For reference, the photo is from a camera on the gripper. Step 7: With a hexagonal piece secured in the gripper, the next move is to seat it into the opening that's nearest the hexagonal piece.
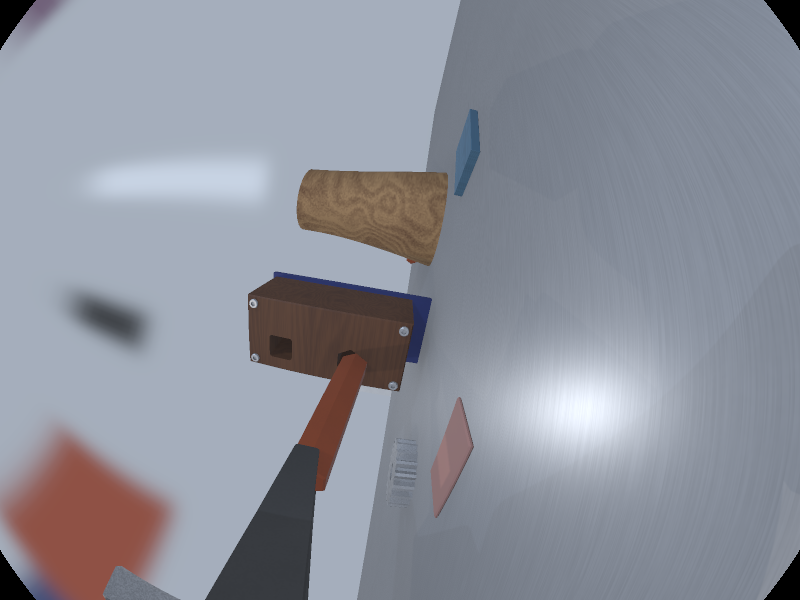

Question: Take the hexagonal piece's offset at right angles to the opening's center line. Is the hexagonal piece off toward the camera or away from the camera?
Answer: toward the camera

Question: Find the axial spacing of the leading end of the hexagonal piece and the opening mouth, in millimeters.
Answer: 4.0

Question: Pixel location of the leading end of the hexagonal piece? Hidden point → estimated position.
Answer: x=354, y=364

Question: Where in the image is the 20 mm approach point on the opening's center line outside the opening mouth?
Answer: x=344, y=377

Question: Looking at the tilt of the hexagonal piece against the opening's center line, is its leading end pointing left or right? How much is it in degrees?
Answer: 3.5° right

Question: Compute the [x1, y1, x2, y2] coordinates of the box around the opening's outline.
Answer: [337, 350, 362, 373]

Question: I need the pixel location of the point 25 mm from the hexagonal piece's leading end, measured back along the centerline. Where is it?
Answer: x=345, y=384

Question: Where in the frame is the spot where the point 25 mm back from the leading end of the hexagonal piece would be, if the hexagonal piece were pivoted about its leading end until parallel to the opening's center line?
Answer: x=348, y=385

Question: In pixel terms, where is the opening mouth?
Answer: x=349, y=362

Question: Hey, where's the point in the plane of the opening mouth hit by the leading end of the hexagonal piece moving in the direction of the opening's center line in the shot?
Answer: x=355, y=361

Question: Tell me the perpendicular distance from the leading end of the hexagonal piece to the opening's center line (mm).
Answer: 4.1
